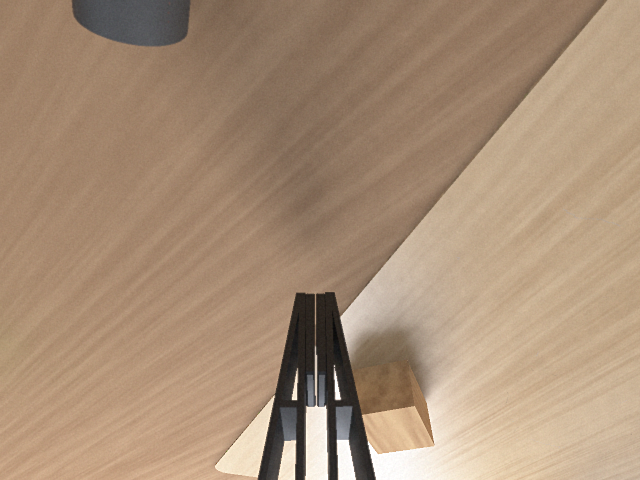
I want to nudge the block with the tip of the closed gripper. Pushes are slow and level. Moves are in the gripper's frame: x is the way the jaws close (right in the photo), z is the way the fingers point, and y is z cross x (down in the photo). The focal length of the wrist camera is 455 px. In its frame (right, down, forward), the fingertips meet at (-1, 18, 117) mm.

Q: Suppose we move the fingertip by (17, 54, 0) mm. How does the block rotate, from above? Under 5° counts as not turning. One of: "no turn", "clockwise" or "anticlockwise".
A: anticlockwise

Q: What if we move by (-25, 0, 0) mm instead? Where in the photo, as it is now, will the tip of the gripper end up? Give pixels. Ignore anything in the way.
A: (219, 312)
